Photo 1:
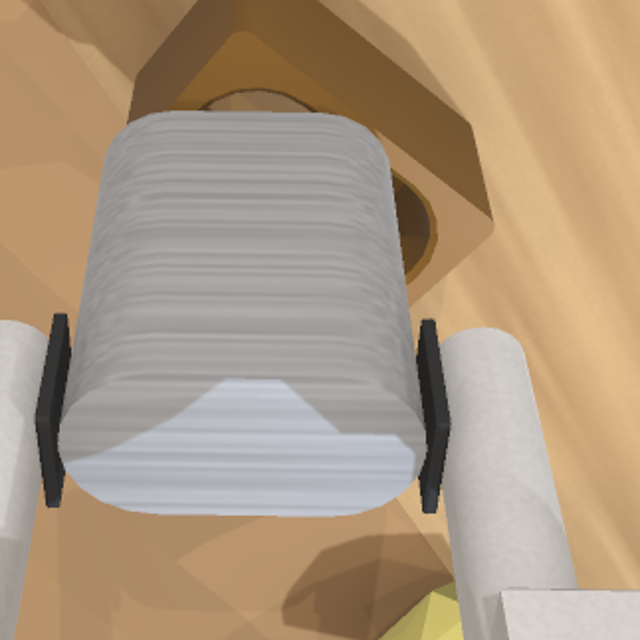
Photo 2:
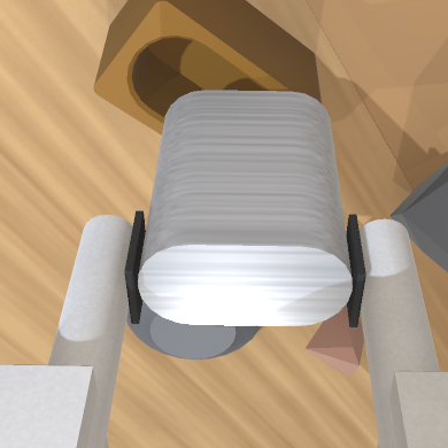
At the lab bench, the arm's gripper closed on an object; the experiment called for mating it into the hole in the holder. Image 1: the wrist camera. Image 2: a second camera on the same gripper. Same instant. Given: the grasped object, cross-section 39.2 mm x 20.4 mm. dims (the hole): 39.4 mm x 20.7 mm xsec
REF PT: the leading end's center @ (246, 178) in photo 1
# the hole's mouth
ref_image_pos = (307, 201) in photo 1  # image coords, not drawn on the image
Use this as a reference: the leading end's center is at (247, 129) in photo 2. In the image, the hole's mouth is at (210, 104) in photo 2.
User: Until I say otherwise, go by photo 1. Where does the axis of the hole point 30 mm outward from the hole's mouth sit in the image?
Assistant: (311, 330)

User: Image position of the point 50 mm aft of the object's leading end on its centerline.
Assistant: (242, 431)

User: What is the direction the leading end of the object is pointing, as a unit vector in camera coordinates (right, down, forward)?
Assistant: [0.01, -0.68, 0.74]

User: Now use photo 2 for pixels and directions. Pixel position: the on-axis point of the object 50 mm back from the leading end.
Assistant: (245, 276)

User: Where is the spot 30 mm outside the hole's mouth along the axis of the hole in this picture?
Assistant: (206, 185)

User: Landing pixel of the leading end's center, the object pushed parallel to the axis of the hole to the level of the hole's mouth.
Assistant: (247, 122)

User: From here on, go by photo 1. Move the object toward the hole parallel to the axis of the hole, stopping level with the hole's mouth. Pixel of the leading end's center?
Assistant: (246, 168)

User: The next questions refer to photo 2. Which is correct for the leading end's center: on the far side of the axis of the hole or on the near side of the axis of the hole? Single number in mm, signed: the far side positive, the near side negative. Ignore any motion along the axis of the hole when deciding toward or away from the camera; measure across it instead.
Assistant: +5

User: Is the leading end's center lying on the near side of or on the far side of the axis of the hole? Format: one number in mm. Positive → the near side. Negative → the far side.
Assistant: -5

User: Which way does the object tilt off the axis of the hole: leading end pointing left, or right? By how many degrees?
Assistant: right, 0.9 degrees

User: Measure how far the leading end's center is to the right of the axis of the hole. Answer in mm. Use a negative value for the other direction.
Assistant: +9

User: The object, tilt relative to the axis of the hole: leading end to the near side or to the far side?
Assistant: far side

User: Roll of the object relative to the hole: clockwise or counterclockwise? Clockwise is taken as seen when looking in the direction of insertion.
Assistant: counterclockwise

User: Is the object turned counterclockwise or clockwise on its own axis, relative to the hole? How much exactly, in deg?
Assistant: counterclockwise, 38.2 degrees

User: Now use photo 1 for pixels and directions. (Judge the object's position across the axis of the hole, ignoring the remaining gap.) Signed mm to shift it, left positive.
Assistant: -9 mm

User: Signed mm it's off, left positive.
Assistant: 9 mm
